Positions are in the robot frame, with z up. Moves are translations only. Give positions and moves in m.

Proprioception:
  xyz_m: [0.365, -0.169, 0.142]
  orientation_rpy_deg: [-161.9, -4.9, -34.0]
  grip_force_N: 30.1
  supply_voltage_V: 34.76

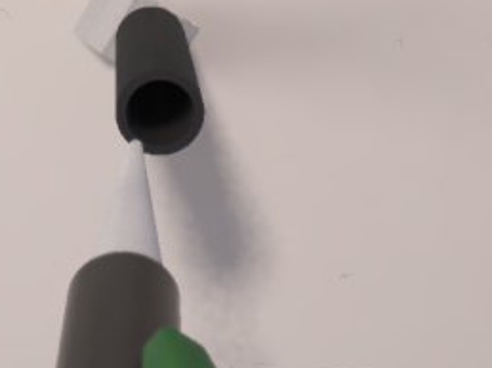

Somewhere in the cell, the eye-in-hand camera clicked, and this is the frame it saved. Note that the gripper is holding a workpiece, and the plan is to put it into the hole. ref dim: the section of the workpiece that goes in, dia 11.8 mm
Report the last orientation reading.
[-161.9, -4.9, -34.0]
